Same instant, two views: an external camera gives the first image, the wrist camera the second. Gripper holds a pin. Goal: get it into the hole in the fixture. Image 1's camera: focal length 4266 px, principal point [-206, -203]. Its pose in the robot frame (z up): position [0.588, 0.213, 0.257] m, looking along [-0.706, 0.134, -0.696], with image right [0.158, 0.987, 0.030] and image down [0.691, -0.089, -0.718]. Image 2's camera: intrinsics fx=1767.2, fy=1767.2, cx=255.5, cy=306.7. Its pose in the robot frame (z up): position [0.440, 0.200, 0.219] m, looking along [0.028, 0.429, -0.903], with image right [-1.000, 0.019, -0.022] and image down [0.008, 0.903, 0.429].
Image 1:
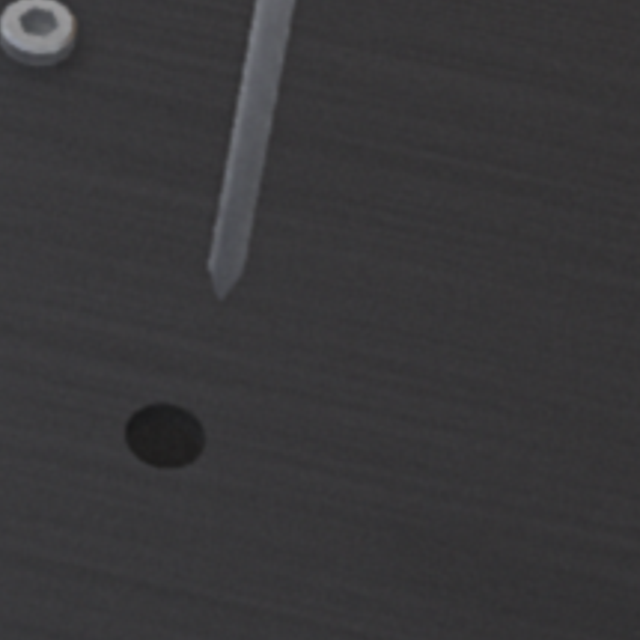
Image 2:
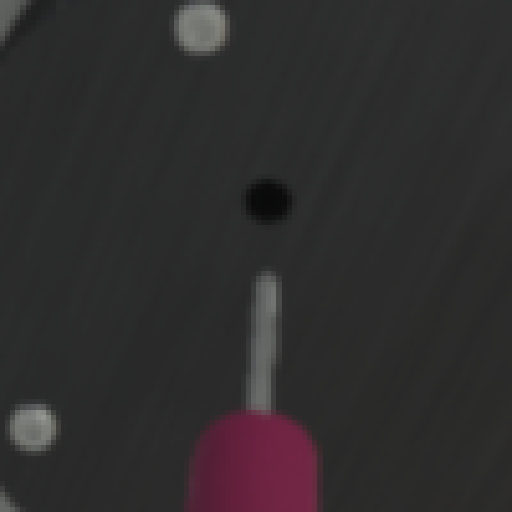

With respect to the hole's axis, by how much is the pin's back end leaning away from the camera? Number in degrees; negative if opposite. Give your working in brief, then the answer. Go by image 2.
Tip at [267, 272]
30 mm back along its center line: [256, 440]
If it were straight, that would be at [260, 434]
The difference has a component of 5.6 px farther from the camera
At about 11.45 px/mm, that's 5.6 / 11.45 = 0.5 mm
Its back end leans asin(0.5 / 30) = 1° that way, so its tip points closer to the camera
Final answer: 1
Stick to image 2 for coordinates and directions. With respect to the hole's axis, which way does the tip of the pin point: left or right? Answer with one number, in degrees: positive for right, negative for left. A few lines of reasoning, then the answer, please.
Tip at [267, 272]
30 mm back along its center line: [256, 440]
If it were straight, that would be at [260, 434]
The difference has a component of 3.9 px left
At about 13.14 px/mm, that's 3.9 / 13.14 = 0.3 mm
Its back end leans asin(0.3 / 30) = 1° that way, so its tip points right
Final answer: 1
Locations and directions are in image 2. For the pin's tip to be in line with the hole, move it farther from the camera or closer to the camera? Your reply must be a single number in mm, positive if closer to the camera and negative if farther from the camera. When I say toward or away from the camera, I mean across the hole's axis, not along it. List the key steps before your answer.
Image 2: tip at [267, 272], hole at [267, 202]
Image 1: tip at [220, 298], hole at [165, 436]
Let g be the gap along the axis, d the offset away from image 2's camera, and s the offset to the right in image 2
s ≈ 0.3 mm
In image 2 it looks 6.4 mm out along the axis: 0.38 g + 0.93 d = 6.4
In image 1 it looks 8.0 mm out along the axis: 0.61 g + 0.22 d + 0.76 s = 8.0
Solving: g = 12.0 mm, d = 2.0 mm
Final answer: 2.0
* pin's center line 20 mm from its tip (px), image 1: [265, 58]
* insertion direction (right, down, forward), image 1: [-0.03, 0.72, 0.70]
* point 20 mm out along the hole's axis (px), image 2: [263, 288]
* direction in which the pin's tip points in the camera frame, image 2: [0.03, -0.44, 0.90]
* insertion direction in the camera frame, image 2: [0.02, -0.43, 0.90]
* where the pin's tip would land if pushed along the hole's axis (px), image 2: [269, 222]
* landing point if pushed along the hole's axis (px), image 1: [199, 430]
